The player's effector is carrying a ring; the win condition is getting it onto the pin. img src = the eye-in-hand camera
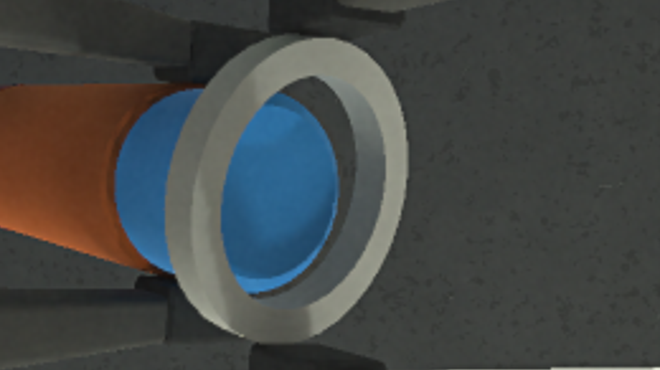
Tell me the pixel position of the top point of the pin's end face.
(276, 106)
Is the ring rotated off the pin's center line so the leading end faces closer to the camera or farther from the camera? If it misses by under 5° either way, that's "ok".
Closer
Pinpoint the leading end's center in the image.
(279, 185)
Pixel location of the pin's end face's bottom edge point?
(253, 278)
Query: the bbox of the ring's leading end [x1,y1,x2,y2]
[163, 34, 377, 332]
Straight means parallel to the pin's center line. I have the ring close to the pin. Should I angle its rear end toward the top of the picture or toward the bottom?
Top
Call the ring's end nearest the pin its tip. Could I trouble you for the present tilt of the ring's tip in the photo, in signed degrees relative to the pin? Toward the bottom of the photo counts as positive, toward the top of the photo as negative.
-6°
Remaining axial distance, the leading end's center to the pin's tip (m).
0.0053 m
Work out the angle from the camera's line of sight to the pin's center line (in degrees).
34
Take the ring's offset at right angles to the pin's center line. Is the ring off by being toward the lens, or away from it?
Toward the lens, 1.7 mm.
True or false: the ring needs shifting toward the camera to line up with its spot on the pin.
False
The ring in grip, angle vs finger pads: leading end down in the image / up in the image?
Up
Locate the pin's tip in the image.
(264, 192)
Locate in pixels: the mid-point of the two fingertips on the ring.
(294, 190)
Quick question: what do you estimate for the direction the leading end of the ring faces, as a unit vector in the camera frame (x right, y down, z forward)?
[-0.63, -0.16, 0.76]
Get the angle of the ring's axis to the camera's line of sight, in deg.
48
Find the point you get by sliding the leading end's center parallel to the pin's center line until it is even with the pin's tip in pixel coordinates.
(254, 182)
